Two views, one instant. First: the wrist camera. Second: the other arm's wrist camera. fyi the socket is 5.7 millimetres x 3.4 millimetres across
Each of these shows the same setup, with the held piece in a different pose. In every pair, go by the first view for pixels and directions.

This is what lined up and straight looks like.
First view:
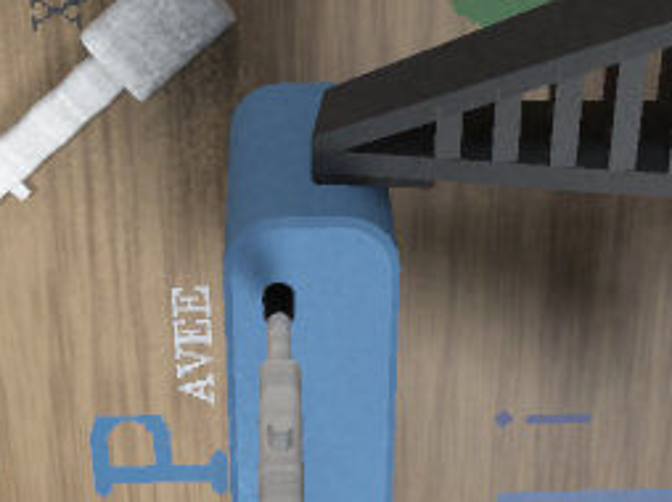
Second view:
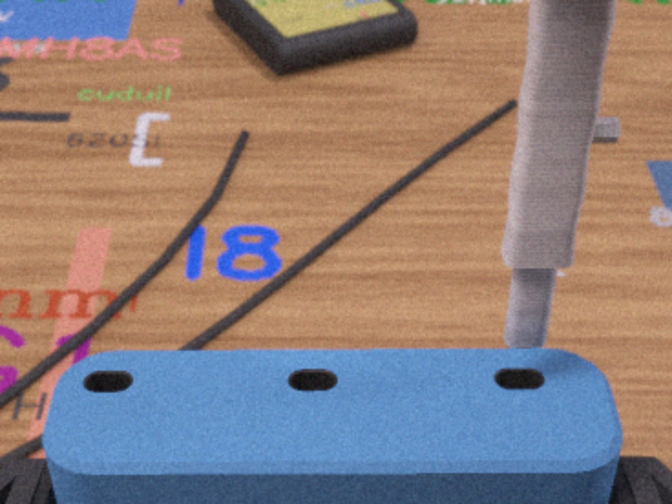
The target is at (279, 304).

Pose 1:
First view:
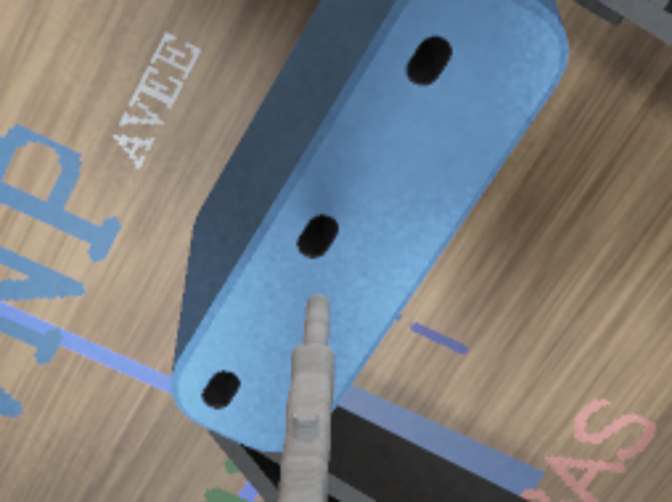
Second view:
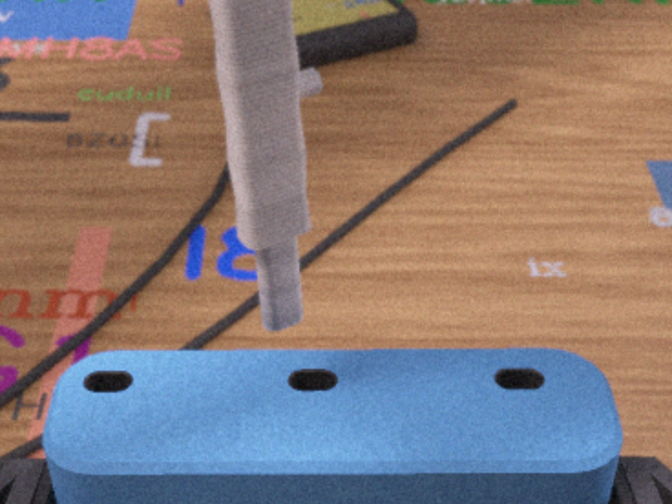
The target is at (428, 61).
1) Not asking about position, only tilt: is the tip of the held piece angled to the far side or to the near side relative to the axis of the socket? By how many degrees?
1.6° to the near side
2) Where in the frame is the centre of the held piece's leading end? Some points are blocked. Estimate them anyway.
(318, 311)
